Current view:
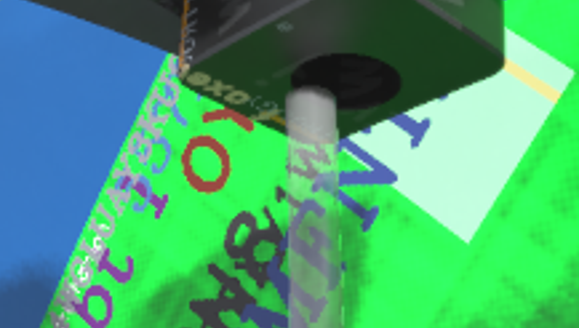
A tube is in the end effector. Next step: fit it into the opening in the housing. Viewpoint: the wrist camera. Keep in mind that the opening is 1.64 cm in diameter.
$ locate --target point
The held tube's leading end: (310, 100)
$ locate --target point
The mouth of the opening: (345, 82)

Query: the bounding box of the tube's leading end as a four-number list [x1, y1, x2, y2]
[285, 86, 335, 113]
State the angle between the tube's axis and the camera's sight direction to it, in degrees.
56.5°
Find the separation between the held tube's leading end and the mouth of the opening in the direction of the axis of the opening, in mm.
3 mm
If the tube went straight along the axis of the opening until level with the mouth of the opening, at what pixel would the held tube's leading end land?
(311, 83)
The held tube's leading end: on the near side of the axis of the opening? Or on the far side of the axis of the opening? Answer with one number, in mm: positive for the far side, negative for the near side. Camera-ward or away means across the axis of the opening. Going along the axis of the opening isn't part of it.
+1
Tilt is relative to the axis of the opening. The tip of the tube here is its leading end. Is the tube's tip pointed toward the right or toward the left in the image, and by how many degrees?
Toward the left, 3.0°
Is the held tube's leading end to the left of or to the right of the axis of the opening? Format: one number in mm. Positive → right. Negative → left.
-5
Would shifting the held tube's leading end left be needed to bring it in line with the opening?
no
